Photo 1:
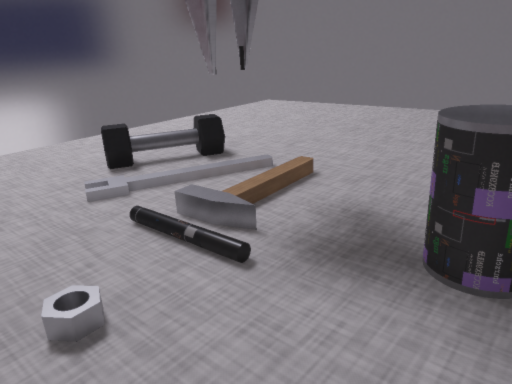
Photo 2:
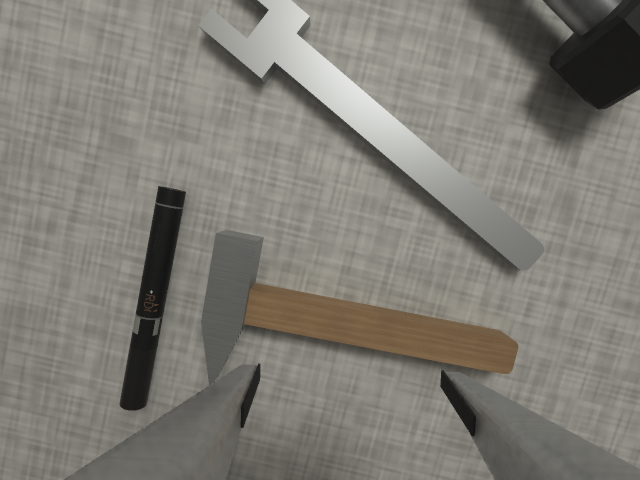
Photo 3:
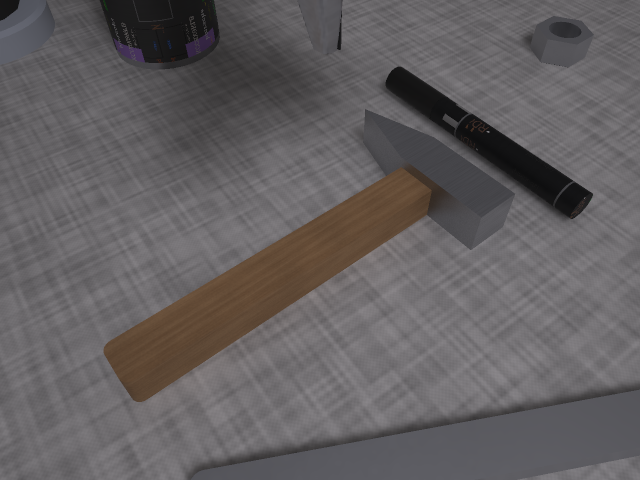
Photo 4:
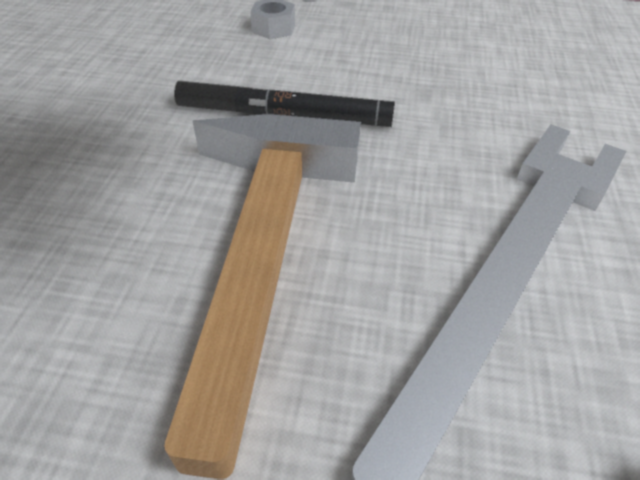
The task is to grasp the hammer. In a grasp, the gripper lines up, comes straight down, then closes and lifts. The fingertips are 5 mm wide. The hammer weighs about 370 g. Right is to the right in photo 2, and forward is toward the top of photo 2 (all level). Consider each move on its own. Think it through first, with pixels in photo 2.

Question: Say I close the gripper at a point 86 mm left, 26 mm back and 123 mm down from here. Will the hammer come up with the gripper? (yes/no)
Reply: Open fingertips: (155, 323) and (240, 326)
Their height above the table: 9 mm
Way in: a finger hits the hammer at (235, 338).
Answer: no

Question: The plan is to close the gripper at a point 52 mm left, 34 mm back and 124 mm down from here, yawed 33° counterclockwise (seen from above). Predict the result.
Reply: Open fingertips: (217, 357) and (289, 315)
Their height above the table: 9 mm
Way in: a finger hits the hammer at (208, 364).
Answer: A finger hits the hammer on the way in.

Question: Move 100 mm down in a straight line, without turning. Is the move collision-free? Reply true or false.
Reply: Path of the gripper's tip: (350, 374) to (337, 292)
Height above the table: 132 mm to 32 mm
Nothing is in the way.
Answer: true
